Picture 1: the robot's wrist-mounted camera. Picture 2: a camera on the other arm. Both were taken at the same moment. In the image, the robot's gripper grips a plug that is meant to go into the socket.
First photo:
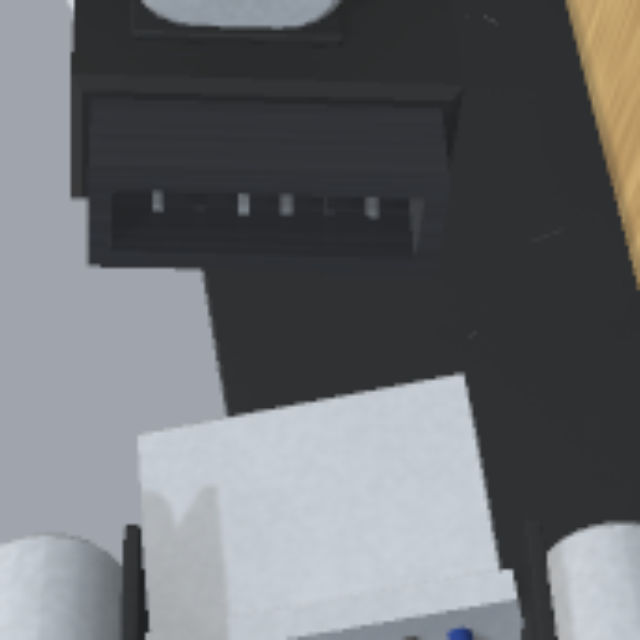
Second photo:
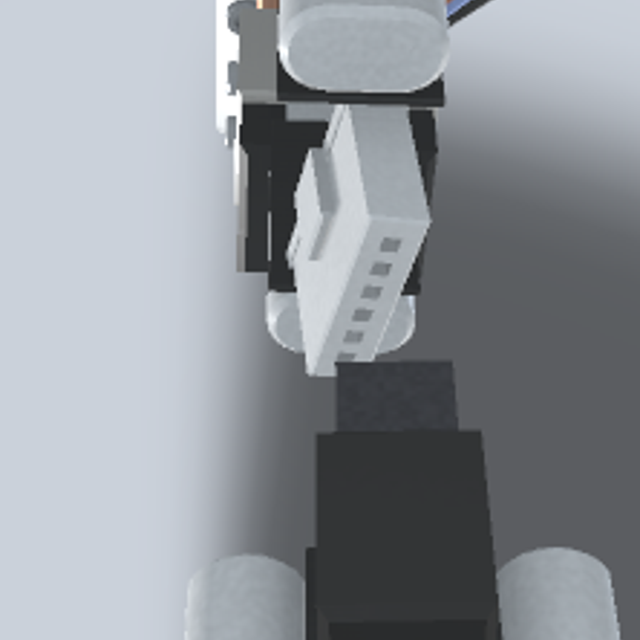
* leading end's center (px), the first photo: (306, 424)
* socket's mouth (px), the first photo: (265, 225)
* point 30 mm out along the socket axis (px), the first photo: (279, 583)
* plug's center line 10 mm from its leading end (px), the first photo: (323, 560)
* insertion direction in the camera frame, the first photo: [-0.01, -0.71, 0.70]
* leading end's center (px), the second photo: (366, 303)
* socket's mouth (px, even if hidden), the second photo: (392, 464)
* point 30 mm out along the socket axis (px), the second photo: (380, 219)
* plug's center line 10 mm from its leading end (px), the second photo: (353, 222)
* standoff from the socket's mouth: 16.4 mm
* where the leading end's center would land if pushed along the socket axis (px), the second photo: (372, 446)
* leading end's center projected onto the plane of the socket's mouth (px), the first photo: (297, 243)
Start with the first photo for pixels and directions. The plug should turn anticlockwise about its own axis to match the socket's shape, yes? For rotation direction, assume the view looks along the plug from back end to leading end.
no
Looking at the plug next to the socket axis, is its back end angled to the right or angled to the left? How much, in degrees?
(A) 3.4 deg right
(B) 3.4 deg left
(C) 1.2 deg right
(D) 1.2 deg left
A
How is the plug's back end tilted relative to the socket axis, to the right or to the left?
right
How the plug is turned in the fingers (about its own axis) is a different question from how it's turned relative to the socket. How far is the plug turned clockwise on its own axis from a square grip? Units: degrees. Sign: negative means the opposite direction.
-10.8
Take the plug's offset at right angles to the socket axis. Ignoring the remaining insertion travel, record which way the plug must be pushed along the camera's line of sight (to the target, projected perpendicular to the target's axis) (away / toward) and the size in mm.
Toward, 1.9 mm
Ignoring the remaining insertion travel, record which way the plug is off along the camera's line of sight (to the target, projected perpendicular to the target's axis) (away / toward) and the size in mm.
Away, 1.9 mm
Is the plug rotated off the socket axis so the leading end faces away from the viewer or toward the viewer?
toward
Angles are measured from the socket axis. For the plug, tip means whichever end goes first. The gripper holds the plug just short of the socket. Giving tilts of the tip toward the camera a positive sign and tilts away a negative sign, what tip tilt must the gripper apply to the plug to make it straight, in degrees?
-6.2°
